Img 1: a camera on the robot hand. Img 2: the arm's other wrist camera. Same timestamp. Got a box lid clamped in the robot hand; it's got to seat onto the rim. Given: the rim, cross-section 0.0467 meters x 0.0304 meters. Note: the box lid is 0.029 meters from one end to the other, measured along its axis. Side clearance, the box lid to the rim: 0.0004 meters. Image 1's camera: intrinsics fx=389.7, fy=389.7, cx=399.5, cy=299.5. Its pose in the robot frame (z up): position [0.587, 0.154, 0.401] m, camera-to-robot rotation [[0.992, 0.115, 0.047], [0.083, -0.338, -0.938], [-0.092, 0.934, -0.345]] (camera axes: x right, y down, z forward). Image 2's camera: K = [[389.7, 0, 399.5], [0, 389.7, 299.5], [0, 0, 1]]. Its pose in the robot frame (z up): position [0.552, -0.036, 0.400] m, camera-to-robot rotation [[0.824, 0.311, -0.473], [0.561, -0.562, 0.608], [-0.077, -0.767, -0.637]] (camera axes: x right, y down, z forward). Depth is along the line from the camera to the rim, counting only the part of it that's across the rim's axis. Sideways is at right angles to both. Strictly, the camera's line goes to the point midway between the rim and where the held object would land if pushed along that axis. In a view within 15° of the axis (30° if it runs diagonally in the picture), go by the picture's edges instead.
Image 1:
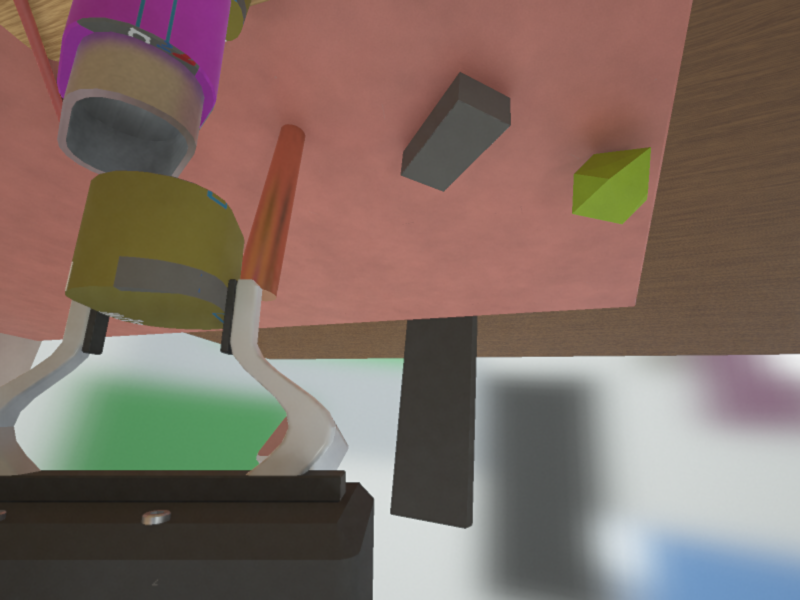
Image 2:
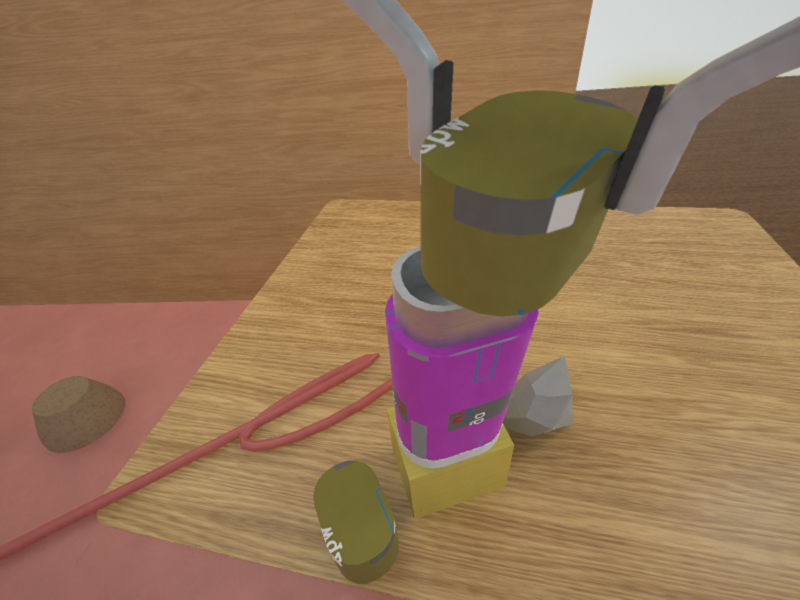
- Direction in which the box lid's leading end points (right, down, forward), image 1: [0.00, -0.96, 0.26]
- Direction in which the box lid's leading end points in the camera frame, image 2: [0.04, 0.69, 0.73]
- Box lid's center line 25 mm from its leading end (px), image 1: (165, 299)
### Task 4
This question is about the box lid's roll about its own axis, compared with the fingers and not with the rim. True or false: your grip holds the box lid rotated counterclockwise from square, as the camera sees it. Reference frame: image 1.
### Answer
False
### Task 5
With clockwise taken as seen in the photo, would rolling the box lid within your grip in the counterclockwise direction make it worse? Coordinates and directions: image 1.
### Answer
No
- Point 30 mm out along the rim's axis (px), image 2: (475, 181)
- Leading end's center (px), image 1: (178, 218)
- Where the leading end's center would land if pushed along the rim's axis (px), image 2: (498, 298)
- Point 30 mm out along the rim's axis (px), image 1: (107, 241)
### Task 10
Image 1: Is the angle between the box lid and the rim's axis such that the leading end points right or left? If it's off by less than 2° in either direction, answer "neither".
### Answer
neither
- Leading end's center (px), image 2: (509, 246)
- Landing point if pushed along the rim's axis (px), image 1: (187, 162)
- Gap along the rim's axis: 19.1 mm
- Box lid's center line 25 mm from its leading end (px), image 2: (529, 152)
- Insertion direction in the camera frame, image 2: [0.04, 0.69, 0.73]
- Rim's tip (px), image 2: (465, 268)
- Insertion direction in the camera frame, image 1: [0.00, -0.96, 0.26]
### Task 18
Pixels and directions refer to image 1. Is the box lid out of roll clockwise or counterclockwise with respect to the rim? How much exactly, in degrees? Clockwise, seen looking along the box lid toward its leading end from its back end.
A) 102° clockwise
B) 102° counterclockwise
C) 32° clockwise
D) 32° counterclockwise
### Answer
D
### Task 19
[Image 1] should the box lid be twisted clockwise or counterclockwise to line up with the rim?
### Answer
clockwise
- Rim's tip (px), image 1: (127, 146)
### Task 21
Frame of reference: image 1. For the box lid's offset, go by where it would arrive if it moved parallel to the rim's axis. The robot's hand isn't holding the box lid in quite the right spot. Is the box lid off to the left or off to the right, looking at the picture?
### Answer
It's off to the right.
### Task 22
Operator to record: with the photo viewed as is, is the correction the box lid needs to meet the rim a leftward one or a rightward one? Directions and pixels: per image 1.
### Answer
Leftward
